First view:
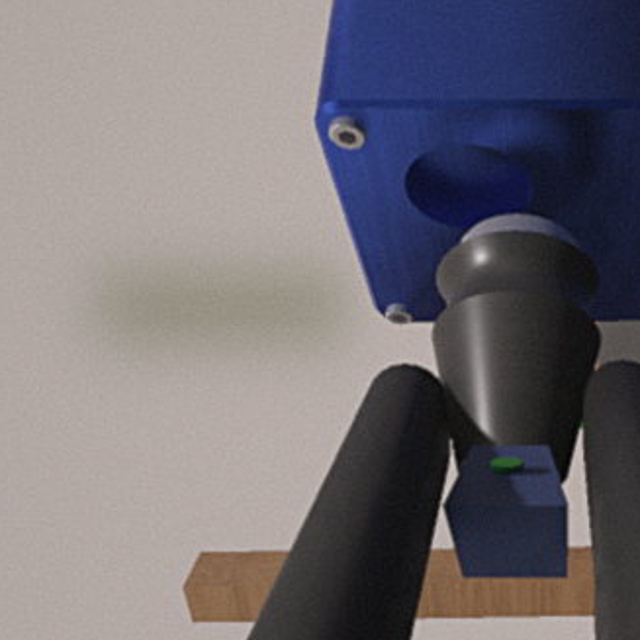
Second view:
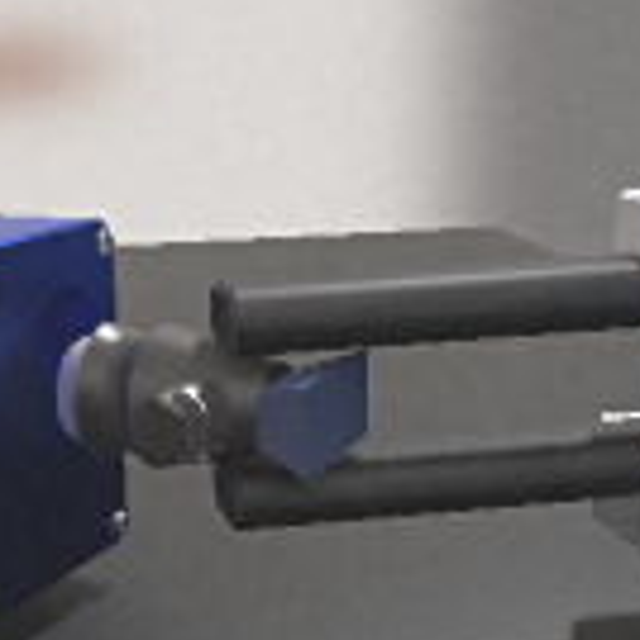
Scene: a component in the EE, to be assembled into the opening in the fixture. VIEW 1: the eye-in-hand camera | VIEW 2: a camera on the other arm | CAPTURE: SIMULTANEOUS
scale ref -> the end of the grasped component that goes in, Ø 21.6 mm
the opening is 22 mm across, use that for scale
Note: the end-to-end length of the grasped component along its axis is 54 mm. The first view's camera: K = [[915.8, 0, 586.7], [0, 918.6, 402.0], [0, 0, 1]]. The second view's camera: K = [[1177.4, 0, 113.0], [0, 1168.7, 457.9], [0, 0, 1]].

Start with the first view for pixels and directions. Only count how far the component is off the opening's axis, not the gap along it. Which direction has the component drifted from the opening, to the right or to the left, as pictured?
It has drifted to the right.
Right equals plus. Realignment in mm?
-9.1 mm
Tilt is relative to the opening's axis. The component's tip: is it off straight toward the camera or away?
Away, by 2°.
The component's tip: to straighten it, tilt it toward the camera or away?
Toward, by 2°.
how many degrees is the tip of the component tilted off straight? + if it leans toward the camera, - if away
-2°
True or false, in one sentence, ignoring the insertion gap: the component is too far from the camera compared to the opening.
True, it is too far from the camera.
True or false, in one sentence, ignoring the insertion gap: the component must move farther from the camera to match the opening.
False, it must not move farther from the camera.
